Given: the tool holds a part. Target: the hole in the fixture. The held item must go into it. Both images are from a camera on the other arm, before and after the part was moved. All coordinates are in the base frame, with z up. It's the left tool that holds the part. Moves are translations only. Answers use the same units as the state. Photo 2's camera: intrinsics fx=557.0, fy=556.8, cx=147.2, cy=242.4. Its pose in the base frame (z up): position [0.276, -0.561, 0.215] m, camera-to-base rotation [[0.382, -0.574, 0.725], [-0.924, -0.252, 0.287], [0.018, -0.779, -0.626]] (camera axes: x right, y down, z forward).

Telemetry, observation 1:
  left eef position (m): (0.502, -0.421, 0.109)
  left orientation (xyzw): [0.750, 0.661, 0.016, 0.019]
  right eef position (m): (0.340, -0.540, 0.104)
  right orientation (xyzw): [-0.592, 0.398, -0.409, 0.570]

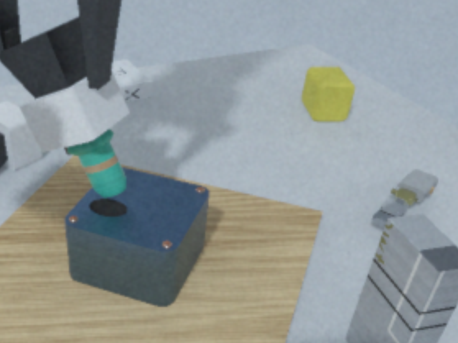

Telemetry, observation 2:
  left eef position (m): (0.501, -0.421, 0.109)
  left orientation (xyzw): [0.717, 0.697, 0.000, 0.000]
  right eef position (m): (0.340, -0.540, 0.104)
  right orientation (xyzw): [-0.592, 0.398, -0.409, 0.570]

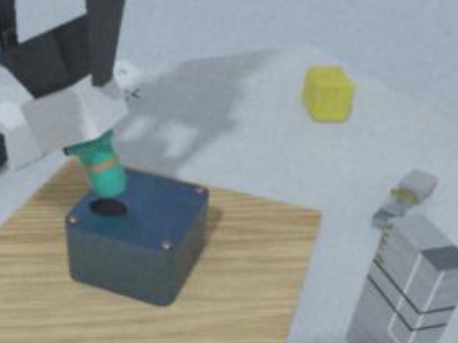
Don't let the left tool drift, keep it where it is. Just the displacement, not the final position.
(0.000, 0.000, 0.000)
